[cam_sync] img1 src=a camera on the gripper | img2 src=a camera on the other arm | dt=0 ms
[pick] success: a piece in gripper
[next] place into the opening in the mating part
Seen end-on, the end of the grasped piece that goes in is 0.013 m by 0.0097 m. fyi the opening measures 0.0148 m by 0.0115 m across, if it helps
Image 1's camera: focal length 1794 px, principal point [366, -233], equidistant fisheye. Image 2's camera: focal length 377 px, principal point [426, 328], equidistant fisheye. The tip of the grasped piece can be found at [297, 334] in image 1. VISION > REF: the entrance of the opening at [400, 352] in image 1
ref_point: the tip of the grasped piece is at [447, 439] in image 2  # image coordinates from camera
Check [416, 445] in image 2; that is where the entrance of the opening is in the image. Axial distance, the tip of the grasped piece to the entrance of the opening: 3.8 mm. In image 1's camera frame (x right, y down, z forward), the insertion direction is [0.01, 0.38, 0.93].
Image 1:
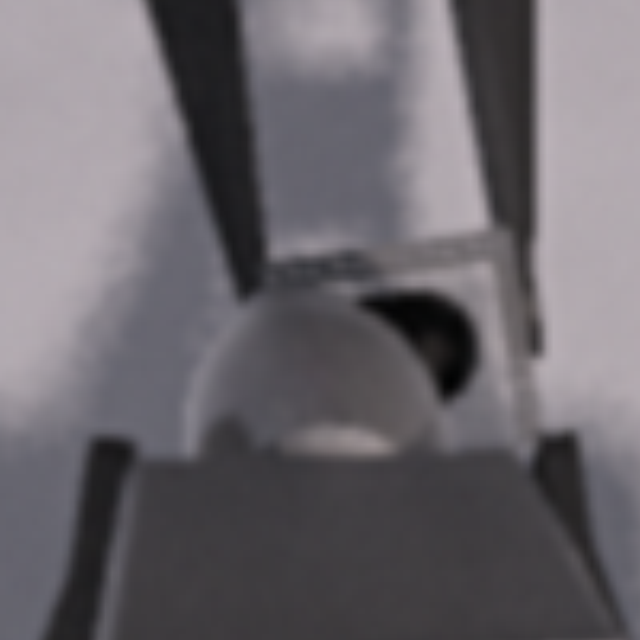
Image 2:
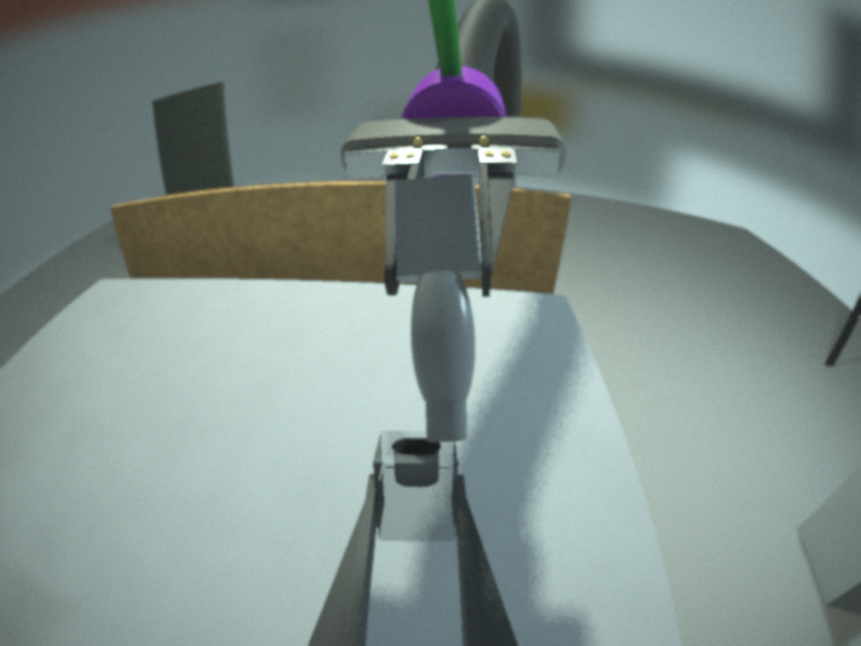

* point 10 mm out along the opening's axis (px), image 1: [401, 346]
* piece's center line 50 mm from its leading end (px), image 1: [326, 502]
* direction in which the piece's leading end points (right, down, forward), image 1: [-0.08, 0.07, 0.99]
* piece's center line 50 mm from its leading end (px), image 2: [440, 281]
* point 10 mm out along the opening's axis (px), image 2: [416, 417]
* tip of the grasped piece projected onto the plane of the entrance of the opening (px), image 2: [446, 450]
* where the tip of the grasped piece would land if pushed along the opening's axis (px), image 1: [299, 337]

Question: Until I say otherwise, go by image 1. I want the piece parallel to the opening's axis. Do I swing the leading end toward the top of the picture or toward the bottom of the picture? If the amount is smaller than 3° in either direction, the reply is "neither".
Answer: down

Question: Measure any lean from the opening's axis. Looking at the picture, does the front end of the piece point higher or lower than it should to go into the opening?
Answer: higher

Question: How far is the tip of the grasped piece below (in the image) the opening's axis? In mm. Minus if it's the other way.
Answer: -1.6

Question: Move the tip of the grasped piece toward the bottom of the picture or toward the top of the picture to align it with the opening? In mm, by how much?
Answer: down, 1.6 mm

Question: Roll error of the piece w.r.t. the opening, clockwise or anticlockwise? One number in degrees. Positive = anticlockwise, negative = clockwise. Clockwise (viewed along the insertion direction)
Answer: -7

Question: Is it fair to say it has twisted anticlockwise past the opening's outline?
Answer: No

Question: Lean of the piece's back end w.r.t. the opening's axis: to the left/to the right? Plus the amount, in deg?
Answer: right, 5°
